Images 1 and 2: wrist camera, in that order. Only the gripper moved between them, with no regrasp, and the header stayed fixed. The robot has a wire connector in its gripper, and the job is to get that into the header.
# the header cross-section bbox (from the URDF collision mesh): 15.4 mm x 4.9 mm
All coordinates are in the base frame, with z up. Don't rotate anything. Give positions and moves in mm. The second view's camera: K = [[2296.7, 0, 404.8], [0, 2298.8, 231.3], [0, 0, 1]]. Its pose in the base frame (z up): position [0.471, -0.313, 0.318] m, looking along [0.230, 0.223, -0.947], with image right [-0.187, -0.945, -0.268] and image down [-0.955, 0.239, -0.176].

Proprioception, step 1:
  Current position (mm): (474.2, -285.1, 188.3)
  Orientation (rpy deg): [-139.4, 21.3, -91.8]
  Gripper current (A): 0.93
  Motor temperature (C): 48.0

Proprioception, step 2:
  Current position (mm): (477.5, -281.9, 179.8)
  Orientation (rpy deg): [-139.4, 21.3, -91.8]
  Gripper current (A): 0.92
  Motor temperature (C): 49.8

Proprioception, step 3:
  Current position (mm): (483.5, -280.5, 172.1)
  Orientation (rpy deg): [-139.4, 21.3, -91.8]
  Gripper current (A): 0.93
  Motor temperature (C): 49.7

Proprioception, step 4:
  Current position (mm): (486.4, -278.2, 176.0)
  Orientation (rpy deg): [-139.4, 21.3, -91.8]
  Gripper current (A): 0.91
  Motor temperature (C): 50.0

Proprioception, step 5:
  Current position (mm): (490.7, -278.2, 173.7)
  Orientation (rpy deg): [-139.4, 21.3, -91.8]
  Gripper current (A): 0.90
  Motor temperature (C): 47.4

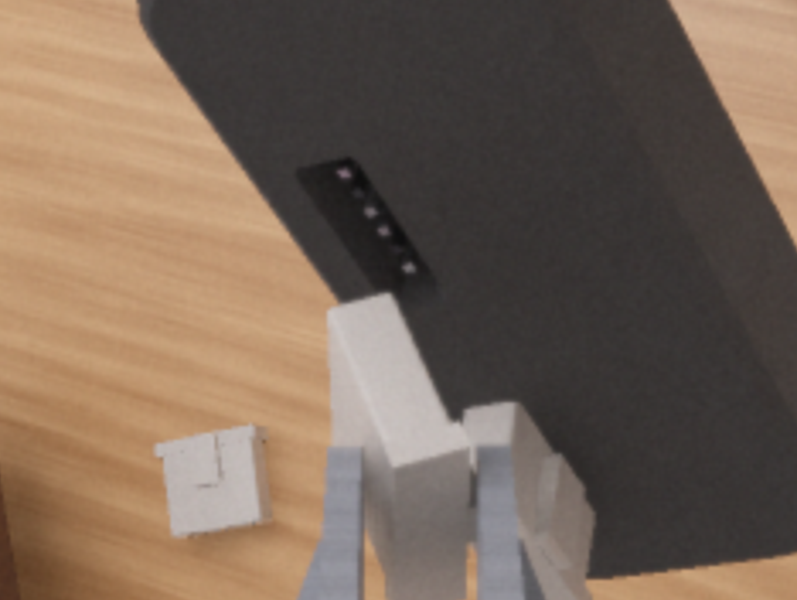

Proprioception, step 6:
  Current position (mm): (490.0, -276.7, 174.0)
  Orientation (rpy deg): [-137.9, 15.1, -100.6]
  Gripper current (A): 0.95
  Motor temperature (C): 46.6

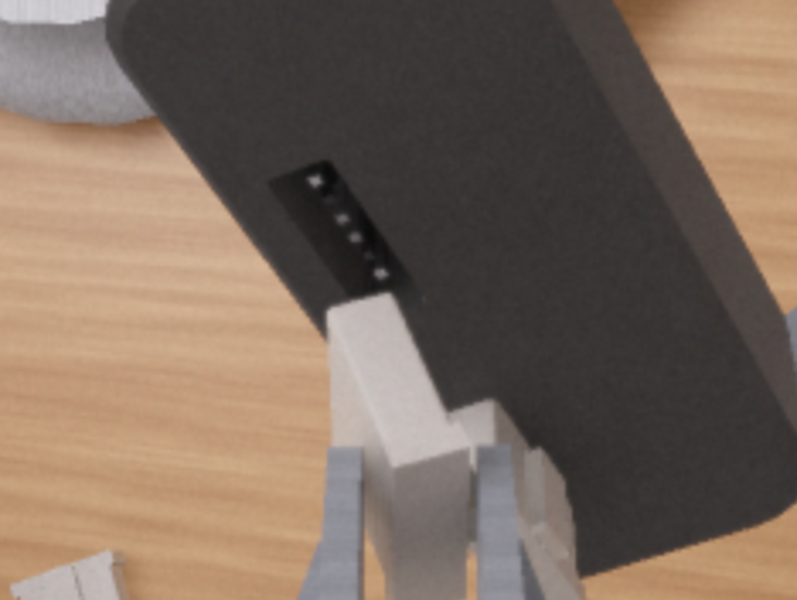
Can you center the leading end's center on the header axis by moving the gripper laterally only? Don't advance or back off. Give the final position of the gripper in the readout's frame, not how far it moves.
(491.5, -276.7, 176.3)
